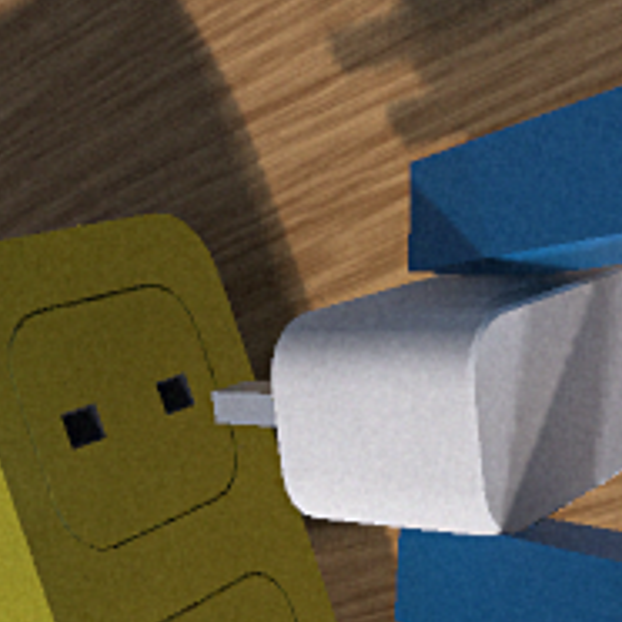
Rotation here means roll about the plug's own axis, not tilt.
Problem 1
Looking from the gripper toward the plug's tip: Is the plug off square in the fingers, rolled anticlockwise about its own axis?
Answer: yes

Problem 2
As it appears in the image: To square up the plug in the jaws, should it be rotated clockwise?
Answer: yes

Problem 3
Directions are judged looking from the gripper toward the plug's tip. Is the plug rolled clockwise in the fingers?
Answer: no
